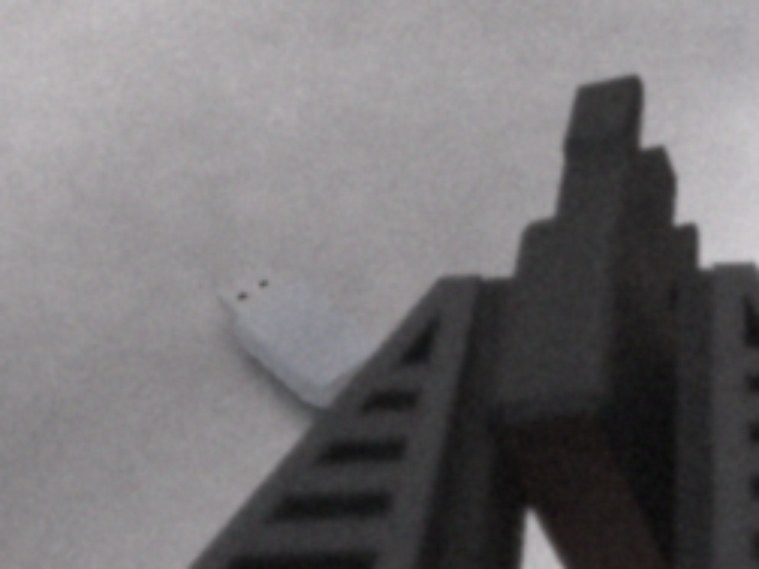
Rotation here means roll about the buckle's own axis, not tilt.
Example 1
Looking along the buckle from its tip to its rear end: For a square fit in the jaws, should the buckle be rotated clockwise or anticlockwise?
anticlockwise

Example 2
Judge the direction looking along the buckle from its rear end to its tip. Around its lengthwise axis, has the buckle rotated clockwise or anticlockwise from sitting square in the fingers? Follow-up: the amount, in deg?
anticlockwise, 13 deg
